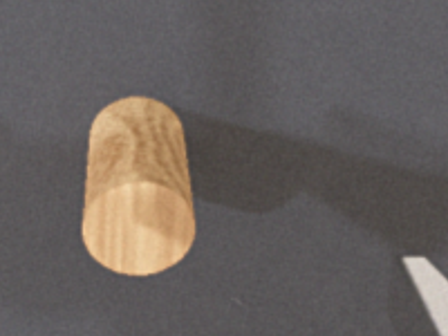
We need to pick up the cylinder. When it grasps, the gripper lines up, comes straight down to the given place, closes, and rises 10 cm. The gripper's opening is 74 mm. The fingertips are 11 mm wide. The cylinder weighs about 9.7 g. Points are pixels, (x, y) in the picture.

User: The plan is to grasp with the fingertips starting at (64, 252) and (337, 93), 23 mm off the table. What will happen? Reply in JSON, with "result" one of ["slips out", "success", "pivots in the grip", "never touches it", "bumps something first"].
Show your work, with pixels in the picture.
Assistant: Way in: clear.
The fingers overlap it by 13 mm from their tips.
Width at the pads: 23 mm
Once gripped, the pads press on it head-on.
Weight: about 9.7 g
Center of mass: (137, 179), 4 mm horizontally from the middle of where it's gripped
The pads can hold that.
Answer: {"result": "success"}
